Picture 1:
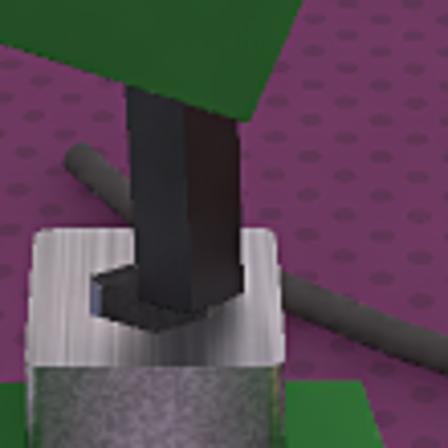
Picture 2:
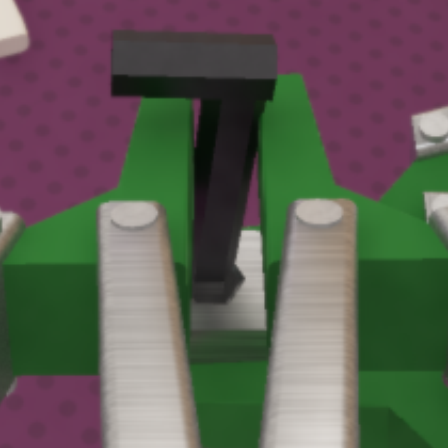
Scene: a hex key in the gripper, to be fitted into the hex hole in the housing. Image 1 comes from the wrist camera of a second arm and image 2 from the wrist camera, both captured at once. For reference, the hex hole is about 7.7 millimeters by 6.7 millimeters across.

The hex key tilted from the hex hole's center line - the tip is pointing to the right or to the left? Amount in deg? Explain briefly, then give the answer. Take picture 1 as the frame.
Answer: Tip at [189, 285]
10 mm back along its center line: [183, 145]
If it were straight, that would be at [189, 139]
The difference has a component of 6.8 px to the left
At about 16.9 px/mm, that's 6.8 / 16.9 = 0.4 mm
Its back end leans asin(0.4 / 10) = 2° that way, so its tip points to the right
So: right, 2°
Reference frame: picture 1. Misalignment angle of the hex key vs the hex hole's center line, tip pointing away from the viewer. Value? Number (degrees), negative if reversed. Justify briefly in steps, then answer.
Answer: If it were straight, the hex key would be seen about 60° from end-on
It's seen about 56° from end-on
Its back end leans 60 - 56 = 4° toward the viewer, so its tip points away from the viewer
So: 4
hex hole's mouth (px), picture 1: [155, 294]
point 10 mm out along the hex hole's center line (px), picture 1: [154, 149]
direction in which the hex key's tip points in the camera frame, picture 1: [0.05, 0.83, 0.55]
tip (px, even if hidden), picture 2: [207, 263]
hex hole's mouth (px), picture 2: [210, 278]
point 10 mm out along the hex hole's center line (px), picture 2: [213, 233]
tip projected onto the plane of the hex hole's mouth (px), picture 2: [207, 264]
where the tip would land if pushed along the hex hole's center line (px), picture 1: [189, 290]
